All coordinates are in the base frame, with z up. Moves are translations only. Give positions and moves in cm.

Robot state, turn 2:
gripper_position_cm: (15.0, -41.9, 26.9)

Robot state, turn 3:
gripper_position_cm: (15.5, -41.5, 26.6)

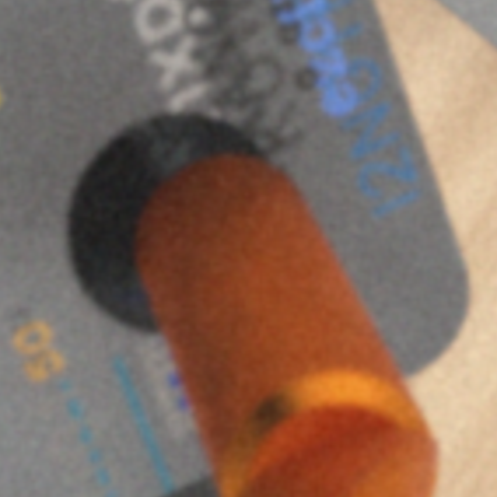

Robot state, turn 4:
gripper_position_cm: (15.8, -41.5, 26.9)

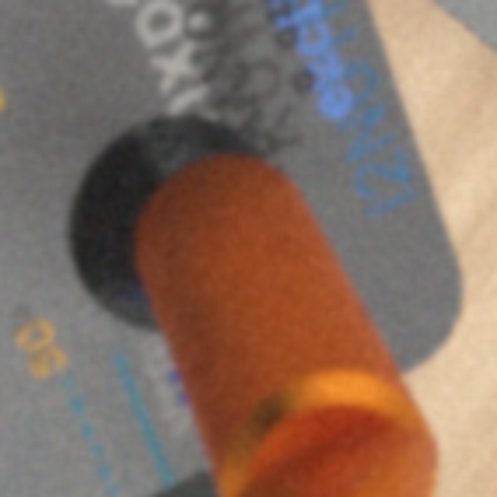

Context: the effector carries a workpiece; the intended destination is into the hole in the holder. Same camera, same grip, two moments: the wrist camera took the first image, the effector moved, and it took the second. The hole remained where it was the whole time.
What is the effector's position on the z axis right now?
26.9
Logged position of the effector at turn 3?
(15.5, -41.5, 26.6)
